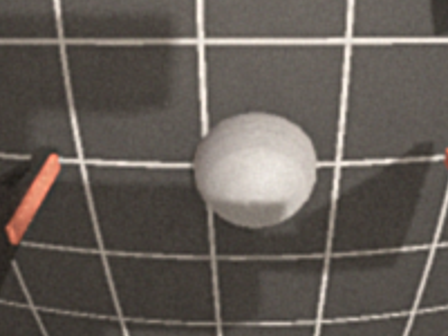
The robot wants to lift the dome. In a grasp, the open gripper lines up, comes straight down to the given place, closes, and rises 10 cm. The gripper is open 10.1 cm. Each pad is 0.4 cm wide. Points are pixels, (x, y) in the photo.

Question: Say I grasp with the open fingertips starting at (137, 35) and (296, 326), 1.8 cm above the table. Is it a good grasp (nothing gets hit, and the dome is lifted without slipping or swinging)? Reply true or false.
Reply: false
